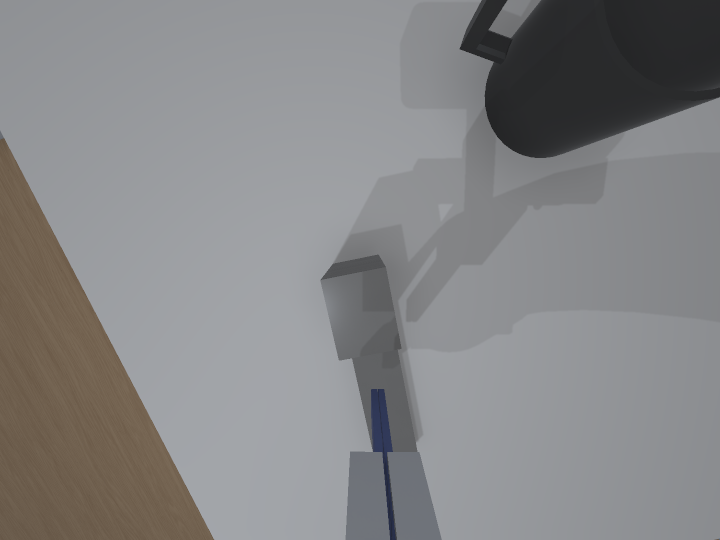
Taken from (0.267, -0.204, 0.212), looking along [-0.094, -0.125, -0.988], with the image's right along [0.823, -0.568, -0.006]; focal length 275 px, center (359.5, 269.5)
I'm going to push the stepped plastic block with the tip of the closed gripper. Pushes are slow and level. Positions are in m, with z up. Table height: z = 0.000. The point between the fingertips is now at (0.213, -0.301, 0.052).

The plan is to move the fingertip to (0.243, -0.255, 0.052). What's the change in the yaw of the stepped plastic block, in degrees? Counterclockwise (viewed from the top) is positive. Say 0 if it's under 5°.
0

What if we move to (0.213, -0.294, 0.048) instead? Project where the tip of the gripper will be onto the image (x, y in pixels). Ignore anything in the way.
(371, 388)

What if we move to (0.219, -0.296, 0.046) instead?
(380, 384)

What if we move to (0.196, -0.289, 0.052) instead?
(344, 400)

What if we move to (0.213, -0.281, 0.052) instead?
(359, 376)

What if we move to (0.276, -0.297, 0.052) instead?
(459, 343)

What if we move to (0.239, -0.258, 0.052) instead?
(374, 326)

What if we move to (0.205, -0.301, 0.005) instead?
(366, 369)
